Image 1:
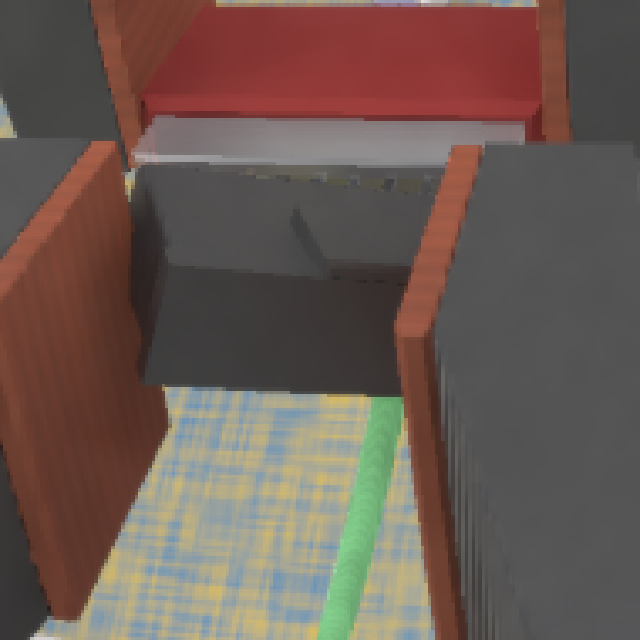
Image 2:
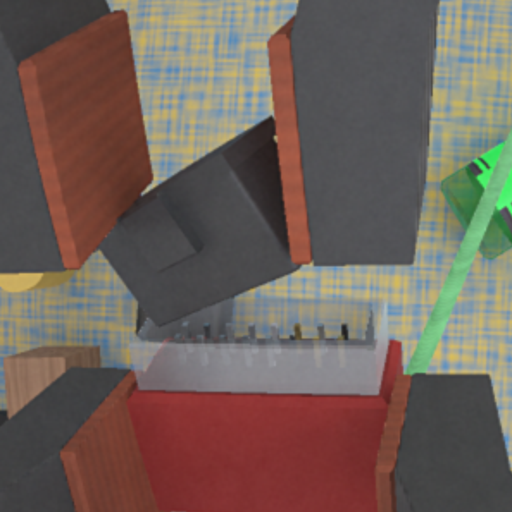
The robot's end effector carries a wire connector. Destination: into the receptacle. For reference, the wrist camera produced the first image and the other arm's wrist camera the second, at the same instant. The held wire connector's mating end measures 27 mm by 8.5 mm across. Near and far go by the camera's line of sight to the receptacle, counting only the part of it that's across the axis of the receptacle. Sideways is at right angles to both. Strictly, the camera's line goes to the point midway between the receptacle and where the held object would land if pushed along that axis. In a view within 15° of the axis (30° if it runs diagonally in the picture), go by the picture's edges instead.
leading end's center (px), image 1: (301, 232)
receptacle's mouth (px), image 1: (325, 228)
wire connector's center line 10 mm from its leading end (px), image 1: (343, 306)
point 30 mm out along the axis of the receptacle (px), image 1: (228, 477)
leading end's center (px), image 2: (238, 282)
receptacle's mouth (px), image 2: (258, 319)
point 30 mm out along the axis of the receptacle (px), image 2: (229, 79)
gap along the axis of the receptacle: 7.3 mm
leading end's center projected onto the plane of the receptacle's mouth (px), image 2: (247, 337)
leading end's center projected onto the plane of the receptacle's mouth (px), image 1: (323, 182)

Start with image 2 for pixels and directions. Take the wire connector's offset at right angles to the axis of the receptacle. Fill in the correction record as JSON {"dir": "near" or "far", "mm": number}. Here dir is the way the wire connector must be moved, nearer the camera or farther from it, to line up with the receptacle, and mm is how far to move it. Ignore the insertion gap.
{"dir": "far", "mm": 3.9}

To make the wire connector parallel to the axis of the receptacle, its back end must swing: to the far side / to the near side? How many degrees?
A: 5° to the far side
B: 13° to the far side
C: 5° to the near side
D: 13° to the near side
D

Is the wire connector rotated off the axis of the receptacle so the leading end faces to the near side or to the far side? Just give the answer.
near side

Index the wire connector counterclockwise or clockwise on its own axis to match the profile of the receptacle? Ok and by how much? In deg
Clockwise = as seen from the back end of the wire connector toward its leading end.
counterclockwise, 22°

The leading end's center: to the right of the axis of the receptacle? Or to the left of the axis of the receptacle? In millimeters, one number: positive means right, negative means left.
-1.6

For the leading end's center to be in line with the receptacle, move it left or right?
right

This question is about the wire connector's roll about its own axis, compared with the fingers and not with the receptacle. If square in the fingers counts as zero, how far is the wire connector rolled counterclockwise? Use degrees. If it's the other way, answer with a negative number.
-23
